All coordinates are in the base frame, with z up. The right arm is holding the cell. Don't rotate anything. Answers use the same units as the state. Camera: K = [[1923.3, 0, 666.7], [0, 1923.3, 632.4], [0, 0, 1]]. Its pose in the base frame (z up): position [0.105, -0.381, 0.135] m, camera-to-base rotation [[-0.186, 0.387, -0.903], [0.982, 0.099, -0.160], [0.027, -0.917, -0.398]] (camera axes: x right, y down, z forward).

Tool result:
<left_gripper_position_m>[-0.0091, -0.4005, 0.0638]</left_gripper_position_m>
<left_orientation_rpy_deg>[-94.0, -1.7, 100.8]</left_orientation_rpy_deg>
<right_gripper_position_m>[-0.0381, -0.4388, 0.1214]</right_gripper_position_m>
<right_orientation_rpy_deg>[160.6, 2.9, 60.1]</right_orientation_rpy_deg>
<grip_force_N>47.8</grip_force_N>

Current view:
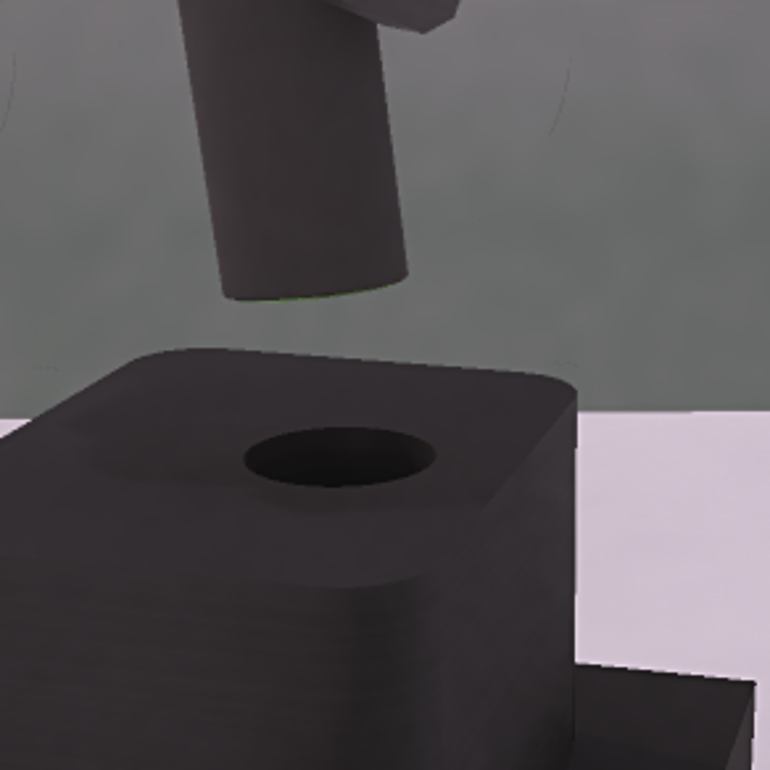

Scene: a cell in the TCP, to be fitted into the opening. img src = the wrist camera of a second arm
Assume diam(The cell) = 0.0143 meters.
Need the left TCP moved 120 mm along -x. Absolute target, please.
[-0.1291, -0.4005, 0.0638]

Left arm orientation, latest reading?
[-94.0, -1.7, 100.8]

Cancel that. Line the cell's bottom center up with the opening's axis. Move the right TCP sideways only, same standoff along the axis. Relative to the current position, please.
[-0.0003, 0.0012, 0.0000]
